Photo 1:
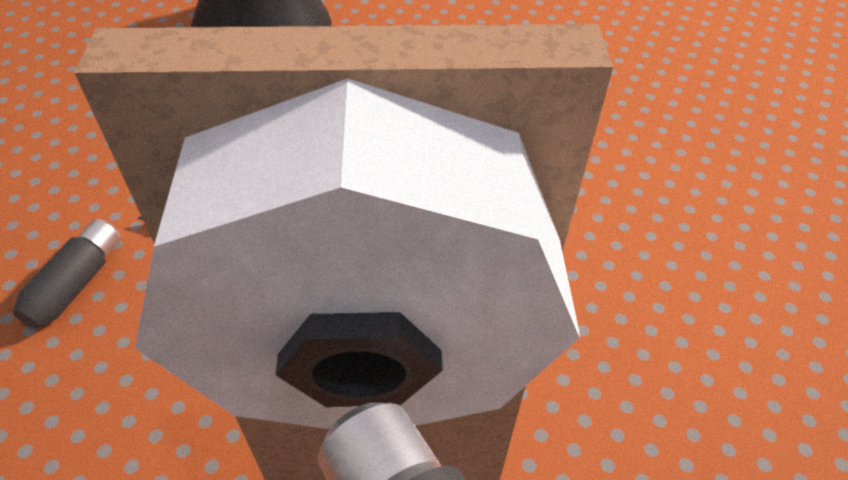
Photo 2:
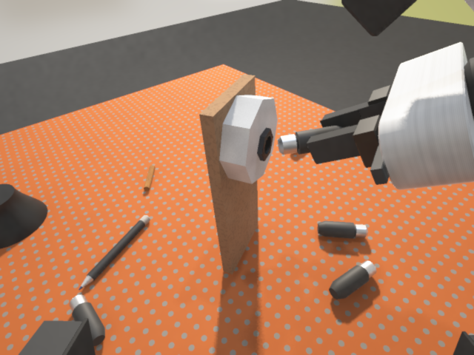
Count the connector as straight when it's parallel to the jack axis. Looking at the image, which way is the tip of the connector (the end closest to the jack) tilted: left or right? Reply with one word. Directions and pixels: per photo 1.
left
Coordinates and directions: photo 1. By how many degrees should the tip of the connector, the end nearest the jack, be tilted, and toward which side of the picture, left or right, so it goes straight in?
29.2° to the right
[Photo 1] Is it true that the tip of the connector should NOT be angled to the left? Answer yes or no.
yes
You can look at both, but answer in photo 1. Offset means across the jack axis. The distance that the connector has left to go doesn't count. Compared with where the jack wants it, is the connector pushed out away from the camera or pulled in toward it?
Pulled in
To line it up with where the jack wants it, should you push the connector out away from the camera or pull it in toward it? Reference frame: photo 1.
Push out
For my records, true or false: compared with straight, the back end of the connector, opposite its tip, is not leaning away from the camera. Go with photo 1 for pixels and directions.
True
